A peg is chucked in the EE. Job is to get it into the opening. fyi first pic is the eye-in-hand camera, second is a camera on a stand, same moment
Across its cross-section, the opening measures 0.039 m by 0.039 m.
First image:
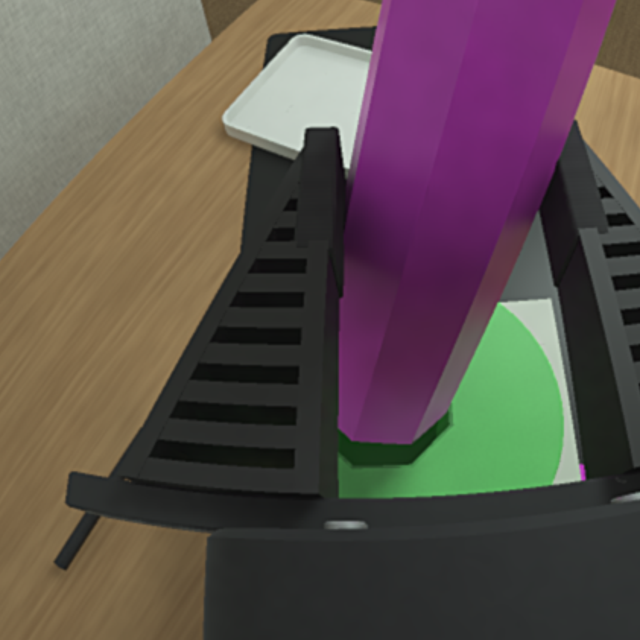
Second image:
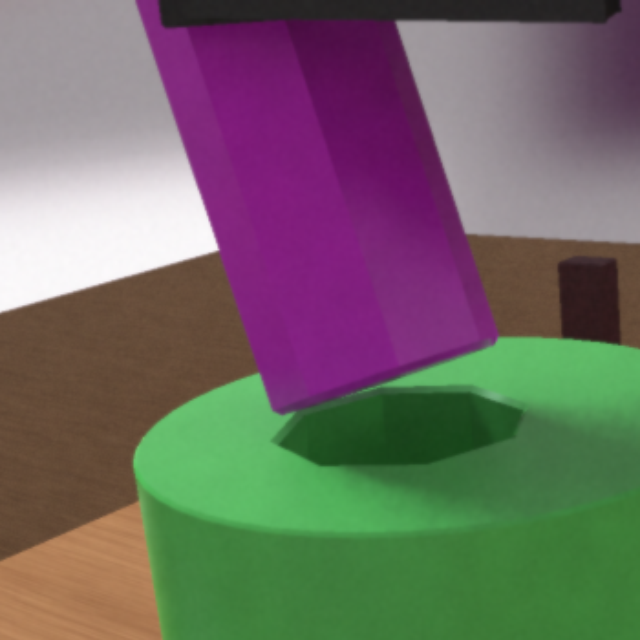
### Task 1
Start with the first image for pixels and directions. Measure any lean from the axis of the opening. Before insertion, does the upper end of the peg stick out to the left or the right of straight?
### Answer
right
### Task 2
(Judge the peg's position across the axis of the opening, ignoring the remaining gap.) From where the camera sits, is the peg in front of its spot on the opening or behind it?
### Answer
behind
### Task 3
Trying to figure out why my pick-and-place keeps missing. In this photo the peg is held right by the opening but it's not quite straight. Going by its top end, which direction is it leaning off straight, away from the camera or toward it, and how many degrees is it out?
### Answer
Away from the camera, 15.2°
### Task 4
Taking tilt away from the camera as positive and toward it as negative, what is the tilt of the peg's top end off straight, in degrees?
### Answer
+15.2°
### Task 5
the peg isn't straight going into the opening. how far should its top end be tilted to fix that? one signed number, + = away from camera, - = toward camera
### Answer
-15.2°
